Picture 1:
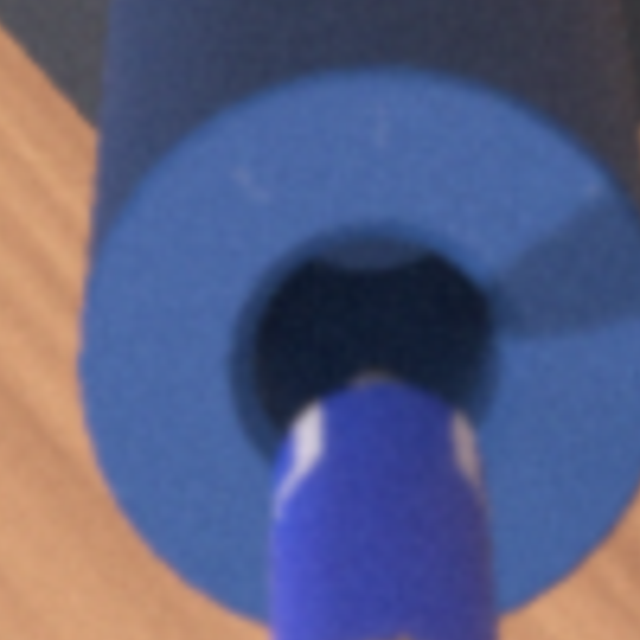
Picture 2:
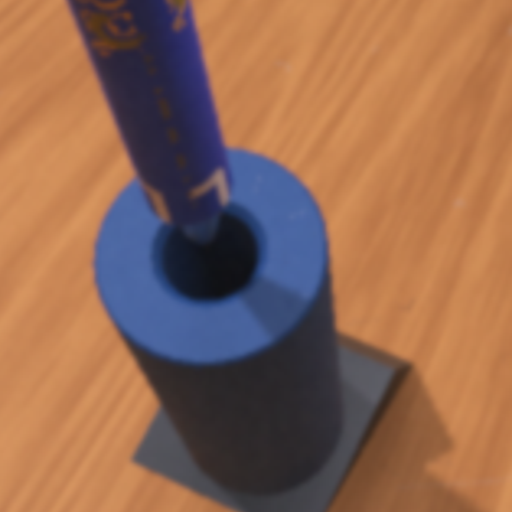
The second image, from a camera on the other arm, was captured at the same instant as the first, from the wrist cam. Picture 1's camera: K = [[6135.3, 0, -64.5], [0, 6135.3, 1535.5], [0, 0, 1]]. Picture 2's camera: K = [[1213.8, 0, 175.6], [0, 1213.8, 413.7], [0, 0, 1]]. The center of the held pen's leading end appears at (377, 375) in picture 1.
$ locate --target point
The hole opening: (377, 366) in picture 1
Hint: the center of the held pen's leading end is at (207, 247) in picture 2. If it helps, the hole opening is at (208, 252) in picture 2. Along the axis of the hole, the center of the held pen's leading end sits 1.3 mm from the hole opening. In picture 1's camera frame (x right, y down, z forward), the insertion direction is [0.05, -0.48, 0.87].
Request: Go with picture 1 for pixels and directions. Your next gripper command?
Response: It's lined up and straight, so guide it straight in.
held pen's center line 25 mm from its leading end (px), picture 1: (383, 572)
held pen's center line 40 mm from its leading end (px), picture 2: (140, 33)
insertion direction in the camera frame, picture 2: [0.16, 0.28, 0.95]
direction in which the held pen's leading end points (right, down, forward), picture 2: [0.16, 0.28, 0.95]
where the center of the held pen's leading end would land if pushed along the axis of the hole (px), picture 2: (209, 251)
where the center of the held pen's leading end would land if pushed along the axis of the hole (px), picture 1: (376, 366)
